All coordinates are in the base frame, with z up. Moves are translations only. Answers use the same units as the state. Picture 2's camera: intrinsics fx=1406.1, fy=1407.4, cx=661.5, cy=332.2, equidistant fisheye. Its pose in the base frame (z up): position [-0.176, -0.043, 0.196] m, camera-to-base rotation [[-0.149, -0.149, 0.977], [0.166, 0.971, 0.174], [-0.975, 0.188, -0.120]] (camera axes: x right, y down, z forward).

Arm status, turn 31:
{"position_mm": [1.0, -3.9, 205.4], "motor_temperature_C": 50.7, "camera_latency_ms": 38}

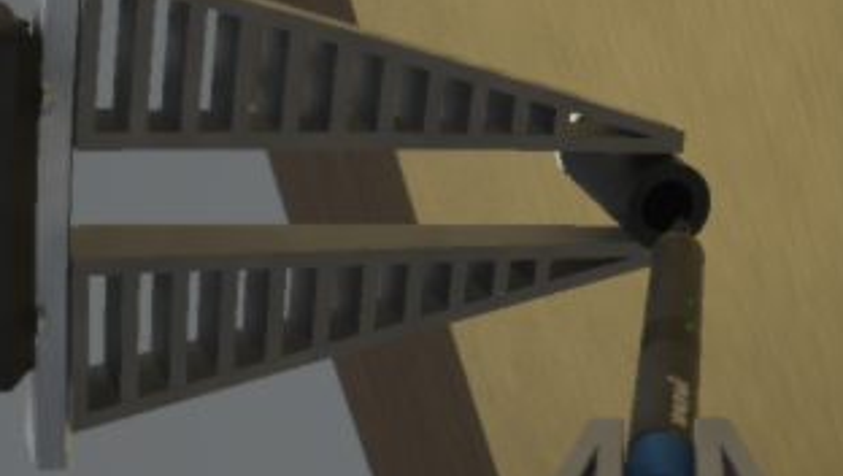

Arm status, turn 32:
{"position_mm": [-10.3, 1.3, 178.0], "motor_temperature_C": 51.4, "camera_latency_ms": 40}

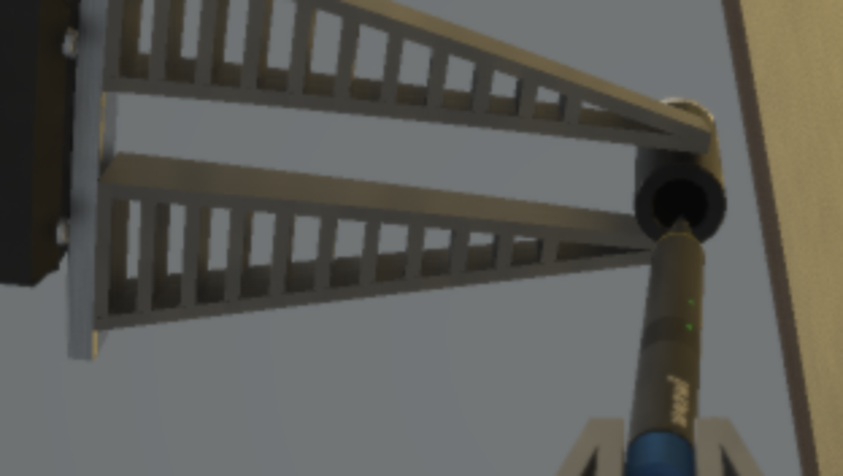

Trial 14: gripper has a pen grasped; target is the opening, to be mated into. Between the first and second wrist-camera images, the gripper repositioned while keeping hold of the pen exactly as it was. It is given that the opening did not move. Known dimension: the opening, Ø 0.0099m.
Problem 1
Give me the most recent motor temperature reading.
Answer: 51.4 C
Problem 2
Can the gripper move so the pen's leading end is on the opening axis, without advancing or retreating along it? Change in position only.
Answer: [0.0, 0.0, 0.2]
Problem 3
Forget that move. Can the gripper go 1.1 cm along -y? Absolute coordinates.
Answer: [-10.3, -9.7, 178.0]
